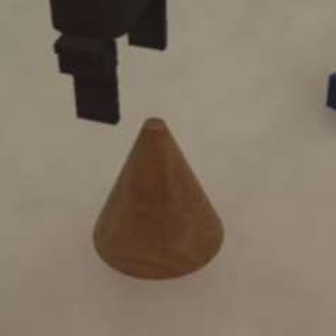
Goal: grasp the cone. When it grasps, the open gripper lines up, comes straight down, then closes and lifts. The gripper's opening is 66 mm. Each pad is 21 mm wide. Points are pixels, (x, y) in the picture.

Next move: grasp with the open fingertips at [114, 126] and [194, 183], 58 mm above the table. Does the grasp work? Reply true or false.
true
